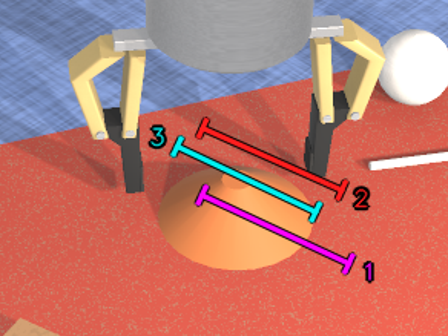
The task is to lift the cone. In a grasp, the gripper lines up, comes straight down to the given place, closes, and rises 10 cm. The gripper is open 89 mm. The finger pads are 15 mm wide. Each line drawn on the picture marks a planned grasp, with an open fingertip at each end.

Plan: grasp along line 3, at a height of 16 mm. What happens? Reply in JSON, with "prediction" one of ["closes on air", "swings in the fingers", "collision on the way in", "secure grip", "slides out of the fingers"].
{"prediction": "slides out of the fingers"}
